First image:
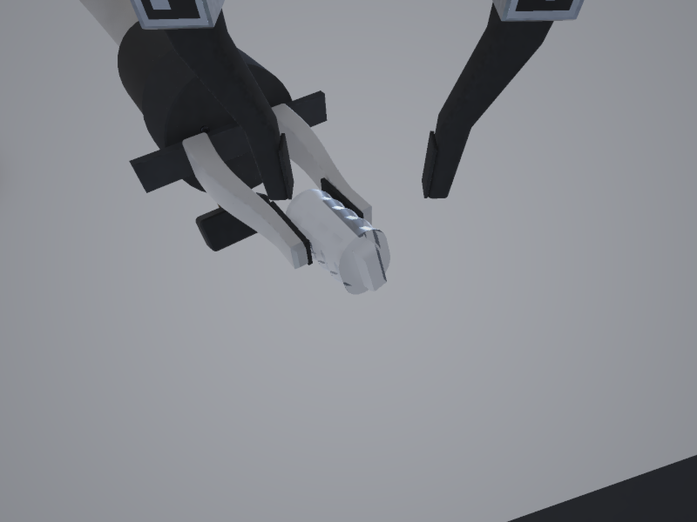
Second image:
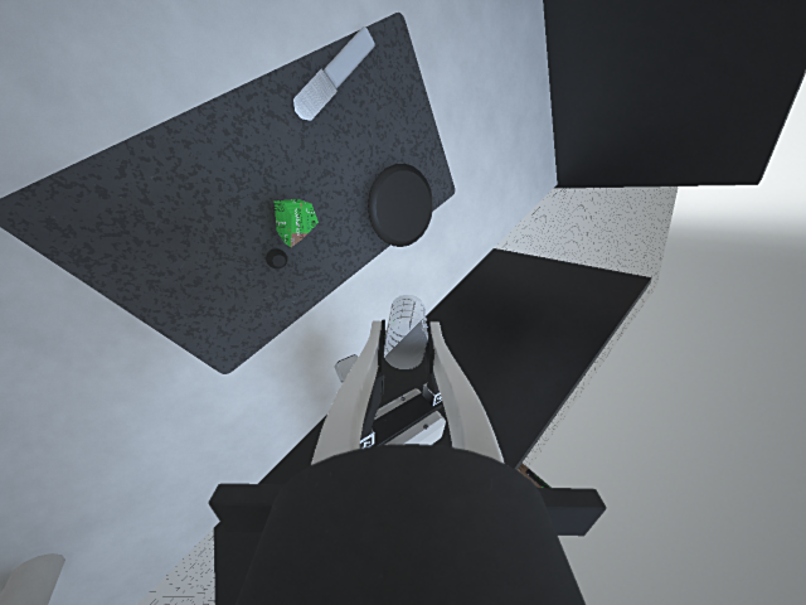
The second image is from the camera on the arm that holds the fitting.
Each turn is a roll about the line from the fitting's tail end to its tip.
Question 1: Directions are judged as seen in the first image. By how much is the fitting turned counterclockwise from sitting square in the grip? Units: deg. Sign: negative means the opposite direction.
9

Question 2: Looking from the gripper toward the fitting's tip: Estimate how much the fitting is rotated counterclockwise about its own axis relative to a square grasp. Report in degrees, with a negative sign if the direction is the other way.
-9

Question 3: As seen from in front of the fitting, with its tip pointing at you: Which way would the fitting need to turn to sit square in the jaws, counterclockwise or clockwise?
Clockwise

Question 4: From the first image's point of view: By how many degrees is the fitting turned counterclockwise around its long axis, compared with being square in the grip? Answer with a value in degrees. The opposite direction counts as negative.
9
